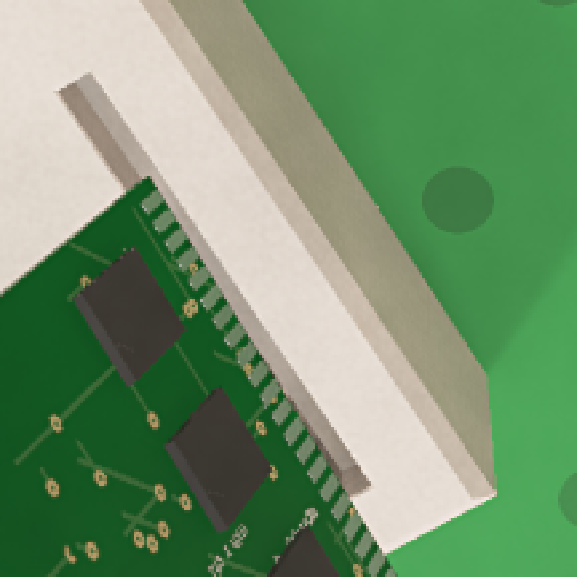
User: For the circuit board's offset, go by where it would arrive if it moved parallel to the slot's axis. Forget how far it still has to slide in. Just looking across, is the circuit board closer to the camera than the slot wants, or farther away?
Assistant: farther away
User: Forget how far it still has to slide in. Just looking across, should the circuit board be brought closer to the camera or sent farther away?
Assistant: closer
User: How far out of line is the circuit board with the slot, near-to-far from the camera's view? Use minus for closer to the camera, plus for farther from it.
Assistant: +2.8 mm
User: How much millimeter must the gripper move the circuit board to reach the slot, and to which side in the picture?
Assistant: 7.8 mm to the left
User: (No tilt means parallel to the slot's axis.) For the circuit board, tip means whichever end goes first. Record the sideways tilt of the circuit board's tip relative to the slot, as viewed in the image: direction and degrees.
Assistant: Right, 17°
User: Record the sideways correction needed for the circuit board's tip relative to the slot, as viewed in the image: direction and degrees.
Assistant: Left, 17°
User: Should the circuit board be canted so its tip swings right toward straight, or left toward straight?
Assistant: Left
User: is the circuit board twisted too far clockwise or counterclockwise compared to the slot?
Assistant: counterclockwise
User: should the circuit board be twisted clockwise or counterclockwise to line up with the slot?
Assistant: clockwise
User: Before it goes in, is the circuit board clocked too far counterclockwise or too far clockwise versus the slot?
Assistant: counterclockwise
